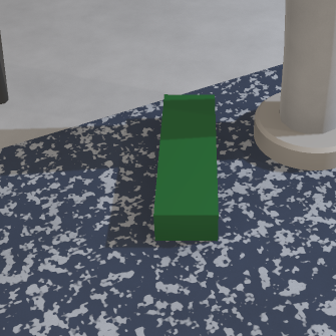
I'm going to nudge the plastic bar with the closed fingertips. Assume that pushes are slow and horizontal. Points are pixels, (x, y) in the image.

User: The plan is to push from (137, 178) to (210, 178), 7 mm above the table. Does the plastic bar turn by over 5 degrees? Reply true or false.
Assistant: true
